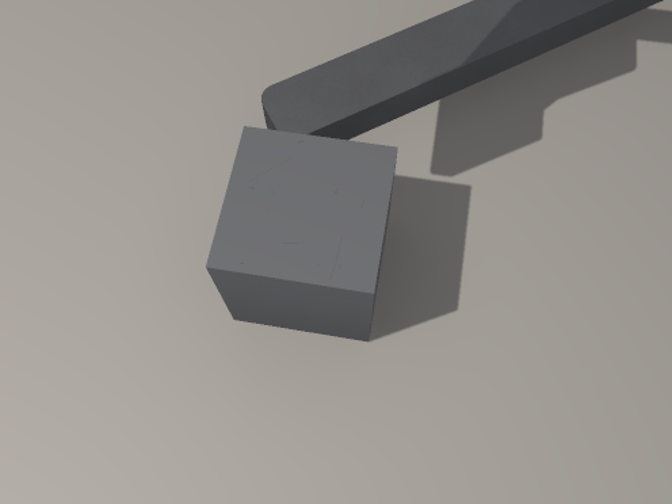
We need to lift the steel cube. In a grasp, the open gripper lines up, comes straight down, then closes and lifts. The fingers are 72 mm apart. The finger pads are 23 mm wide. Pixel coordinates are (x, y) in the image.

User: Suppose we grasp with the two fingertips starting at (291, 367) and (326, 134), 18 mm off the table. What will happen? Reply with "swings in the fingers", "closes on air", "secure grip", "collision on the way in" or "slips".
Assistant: secure grip
